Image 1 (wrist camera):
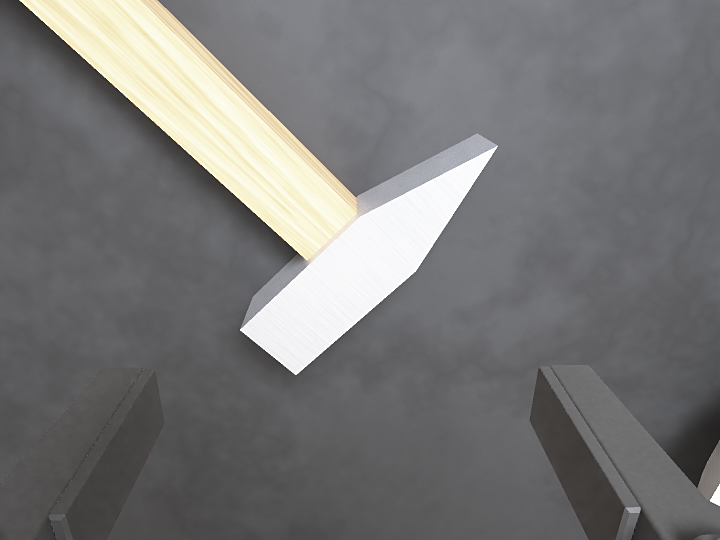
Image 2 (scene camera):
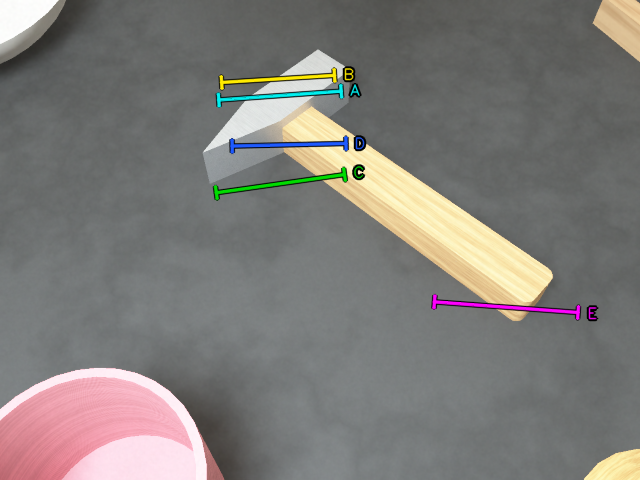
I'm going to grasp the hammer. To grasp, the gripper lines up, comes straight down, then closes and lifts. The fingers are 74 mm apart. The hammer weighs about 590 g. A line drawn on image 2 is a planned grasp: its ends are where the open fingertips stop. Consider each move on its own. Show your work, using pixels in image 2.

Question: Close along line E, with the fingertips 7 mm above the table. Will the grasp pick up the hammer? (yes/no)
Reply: Open fingertips: (434, 301) and (578, 312)
Way in: clear.
The fingers overlap it by 14 mm from their tips.
They meet a corner or a slope.
That's too steep for friction to hold.
Answer: no

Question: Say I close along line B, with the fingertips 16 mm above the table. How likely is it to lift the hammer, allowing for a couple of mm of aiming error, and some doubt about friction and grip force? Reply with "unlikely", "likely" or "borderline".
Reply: Open fingertips: (221, 82) and (334, 75)
Way in: a finger hits the hammer at (336, 67).
Answer: unlikely
